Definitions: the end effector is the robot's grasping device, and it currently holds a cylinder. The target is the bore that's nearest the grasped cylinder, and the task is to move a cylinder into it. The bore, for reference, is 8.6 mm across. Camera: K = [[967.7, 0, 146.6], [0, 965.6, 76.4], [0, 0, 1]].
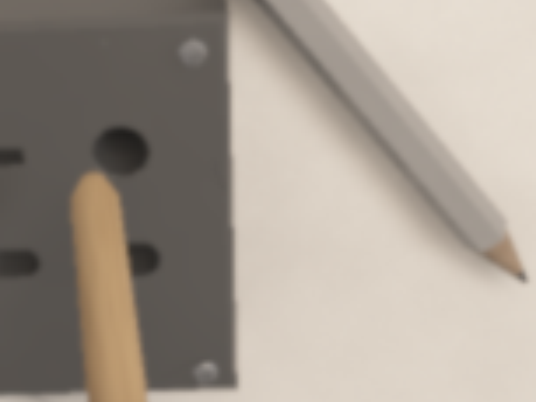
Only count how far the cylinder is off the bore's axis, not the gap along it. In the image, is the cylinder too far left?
Yes
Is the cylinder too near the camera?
Yes
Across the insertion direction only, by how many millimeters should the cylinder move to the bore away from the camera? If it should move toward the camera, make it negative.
+4.2 mm
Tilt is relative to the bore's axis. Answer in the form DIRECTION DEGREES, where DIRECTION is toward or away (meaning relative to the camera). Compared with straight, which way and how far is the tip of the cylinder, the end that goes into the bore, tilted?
toward 10
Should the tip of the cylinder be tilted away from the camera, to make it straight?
Yes
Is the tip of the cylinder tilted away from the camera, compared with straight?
No
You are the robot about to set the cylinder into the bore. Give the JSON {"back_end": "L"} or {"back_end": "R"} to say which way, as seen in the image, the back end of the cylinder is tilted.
{"back_end": "R"}
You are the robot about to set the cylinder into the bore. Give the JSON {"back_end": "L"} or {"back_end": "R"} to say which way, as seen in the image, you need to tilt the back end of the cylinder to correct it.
{"back_end": "L"}
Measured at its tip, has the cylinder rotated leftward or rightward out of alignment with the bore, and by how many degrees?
Leftward, 10°
